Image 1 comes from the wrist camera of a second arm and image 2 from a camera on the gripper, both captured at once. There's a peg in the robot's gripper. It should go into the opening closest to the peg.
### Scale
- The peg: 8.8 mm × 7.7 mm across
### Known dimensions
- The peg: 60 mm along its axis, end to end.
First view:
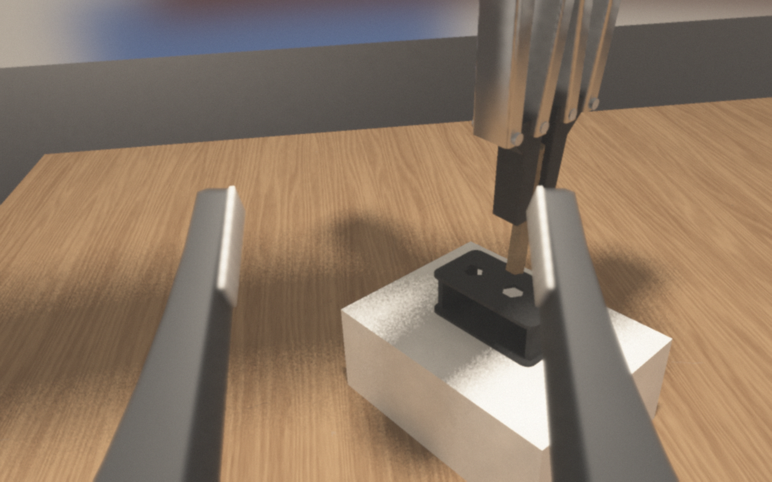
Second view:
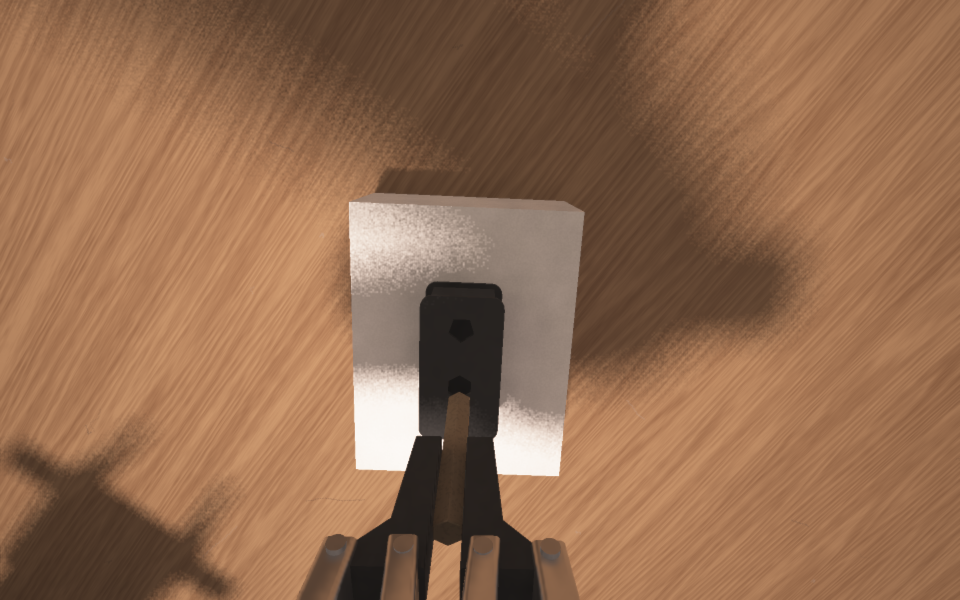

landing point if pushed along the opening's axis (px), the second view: [460, 387]
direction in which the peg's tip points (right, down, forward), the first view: [-0.01, 0.82, 0.57]
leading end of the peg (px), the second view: [459, 401]
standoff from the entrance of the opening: 11.4 mm
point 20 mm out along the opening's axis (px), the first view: [515, 252]
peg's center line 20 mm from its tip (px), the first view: [521, 231]
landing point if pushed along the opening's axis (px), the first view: [513, 290]
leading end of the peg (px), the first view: [515, 269]
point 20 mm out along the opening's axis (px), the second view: [457, 413]
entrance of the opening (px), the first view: [512, 290]
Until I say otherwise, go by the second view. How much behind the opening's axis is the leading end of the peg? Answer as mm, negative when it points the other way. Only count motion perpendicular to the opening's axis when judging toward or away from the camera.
0.1
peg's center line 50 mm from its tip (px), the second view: [450, 504]
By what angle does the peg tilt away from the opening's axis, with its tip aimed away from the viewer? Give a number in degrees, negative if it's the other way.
-5
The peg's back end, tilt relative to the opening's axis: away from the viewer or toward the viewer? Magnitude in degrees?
away, 5°
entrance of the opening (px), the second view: [459, 387]
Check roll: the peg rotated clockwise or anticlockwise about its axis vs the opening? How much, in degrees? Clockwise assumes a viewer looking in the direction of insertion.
anticlockwise, 2°
